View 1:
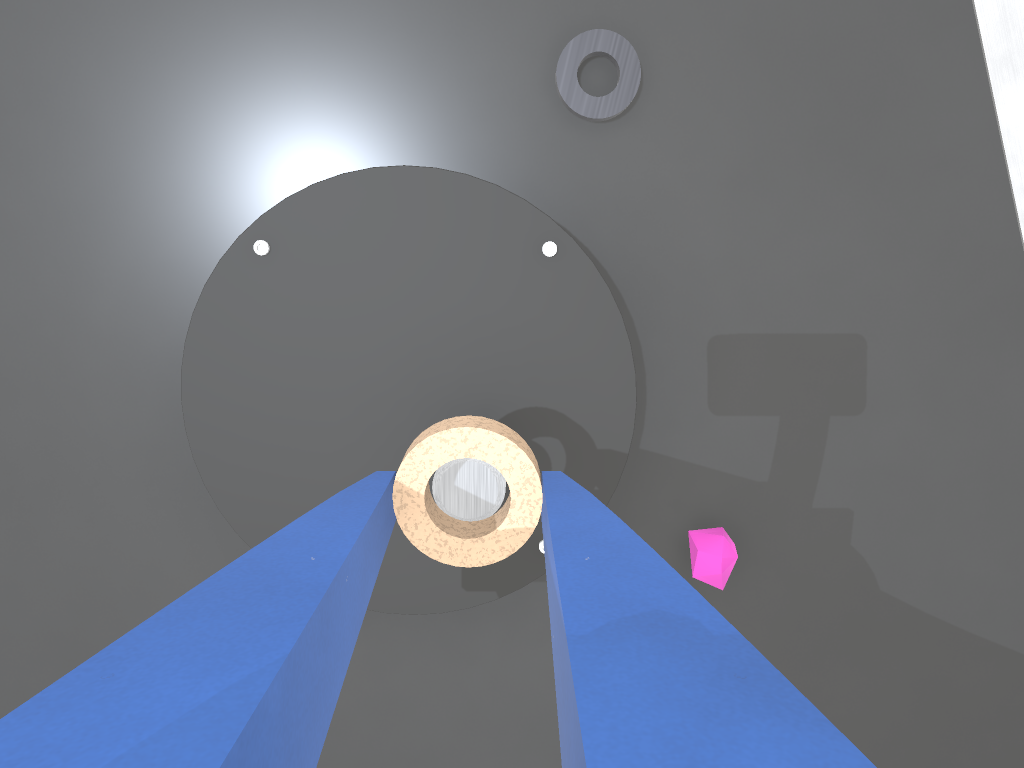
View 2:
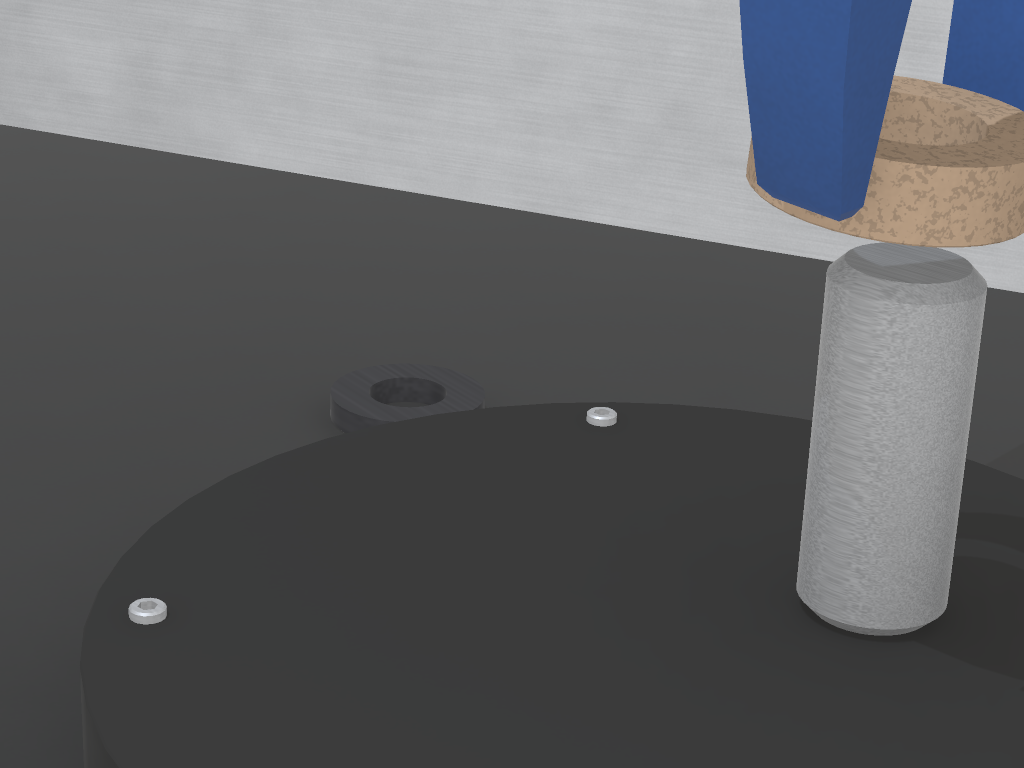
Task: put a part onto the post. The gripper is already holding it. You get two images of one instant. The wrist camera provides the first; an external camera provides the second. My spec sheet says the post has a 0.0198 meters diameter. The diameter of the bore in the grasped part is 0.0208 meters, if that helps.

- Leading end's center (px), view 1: (470, 483)
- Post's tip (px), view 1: (468, 490)
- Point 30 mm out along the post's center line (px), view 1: (459, 531)
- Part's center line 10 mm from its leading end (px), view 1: (467, 498)
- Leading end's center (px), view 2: (889, 194)
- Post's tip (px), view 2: (908, 262)
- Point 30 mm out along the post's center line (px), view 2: (934, 24)
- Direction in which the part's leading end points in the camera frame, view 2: [-0.10, 0.90, 0.42]
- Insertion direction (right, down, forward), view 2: [-0.04, 0.93, 0.38]
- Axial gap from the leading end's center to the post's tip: 7.7 mm
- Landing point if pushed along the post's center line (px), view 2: (883, 252)
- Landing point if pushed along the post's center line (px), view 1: (471, 474)

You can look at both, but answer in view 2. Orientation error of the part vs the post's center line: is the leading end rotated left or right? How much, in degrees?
4.0° left

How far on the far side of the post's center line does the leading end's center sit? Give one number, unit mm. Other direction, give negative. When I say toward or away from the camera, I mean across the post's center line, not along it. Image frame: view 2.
2.9

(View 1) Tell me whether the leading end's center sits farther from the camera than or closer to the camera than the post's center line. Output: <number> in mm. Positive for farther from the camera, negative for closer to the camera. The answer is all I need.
-4.3
